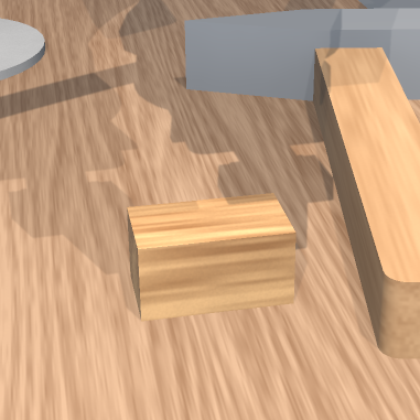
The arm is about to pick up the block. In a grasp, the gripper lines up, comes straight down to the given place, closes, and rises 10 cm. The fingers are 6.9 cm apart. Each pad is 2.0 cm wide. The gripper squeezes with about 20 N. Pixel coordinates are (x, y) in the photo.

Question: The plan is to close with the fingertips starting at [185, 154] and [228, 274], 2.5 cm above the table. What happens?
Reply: The fingers miss it, and close on air.
